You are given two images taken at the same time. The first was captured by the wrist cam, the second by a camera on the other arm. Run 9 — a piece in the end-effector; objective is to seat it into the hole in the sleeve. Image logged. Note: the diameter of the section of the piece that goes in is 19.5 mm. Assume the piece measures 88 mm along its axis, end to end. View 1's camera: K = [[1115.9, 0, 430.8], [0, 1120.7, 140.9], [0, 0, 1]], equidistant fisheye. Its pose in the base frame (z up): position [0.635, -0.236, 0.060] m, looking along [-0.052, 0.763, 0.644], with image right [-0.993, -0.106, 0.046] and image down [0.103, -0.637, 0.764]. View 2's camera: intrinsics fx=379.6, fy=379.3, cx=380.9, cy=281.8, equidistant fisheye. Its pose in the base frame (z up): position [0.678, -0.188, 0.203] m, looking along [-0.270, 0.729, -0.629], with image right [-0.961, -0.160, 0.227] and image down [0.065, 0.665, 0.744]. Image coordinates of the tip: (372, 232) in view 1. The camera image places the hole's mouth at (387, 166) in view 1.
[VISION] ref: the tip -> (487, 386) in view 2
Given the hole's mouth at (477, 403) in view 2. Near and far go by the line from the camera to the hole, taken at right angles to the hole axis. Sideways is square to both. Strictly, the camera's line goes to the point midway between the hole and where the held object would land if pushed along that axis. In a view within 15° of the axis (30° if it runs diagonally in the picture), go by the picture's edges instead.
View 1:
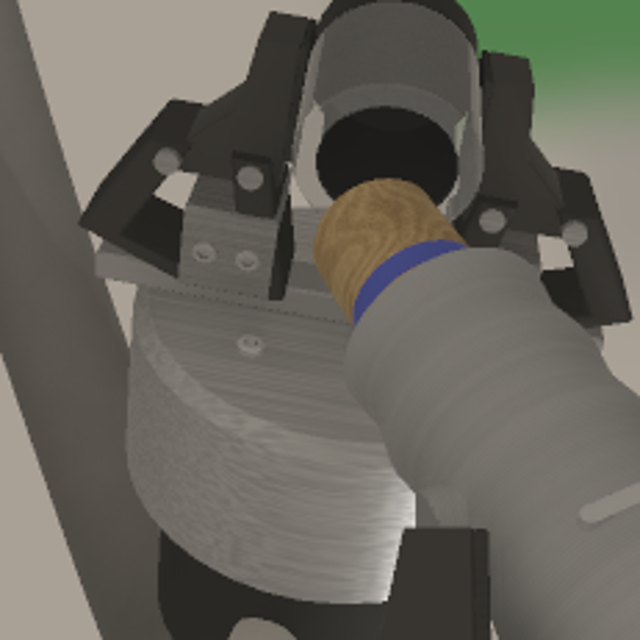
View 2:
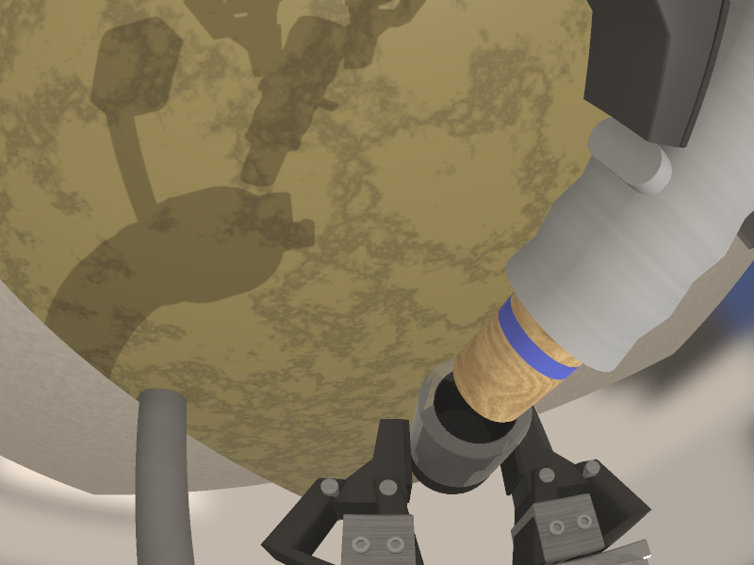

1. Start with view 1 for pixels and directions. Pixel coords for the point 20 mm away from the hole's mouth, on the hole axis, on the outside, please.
(381, 251)
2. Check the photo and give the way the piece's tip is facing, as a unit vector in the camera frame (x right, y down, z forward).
[-0.43, -0.50, 0.75]
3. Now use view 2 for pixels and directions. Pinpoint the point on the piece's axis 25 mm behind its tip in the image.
(565, 309)
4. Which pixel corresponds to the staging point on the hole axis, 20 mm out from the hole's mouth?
(498, 358)
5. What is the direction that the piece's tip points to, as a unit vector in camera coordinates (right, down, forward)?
[-0.46, 0.71, 0.54]
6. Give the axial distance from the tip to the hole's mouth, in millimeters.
13
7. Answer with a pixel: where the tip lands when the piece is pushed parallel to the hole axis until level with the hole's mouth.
(473, 412)
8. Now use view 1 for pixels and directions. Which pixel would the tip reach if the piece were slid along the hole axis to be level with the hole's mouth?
(376, 178)
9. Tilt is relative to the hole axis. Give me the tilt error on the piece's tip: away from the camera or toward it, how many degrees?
Away from the camera, 4°
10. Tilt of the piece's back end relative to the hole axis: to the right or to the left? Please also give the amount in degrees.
26° right
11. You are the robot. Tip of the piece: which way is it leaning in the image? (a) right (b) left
b
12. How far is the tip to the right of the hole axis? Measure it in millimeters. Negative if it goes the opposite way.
-1
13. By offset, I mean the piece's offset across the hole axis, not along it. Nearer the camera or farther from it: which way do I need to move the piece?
Nearer the camera.
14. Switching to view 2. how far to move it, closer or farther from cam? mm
farther, 3 mm
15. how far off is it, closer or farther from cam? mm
closer, 3 mm
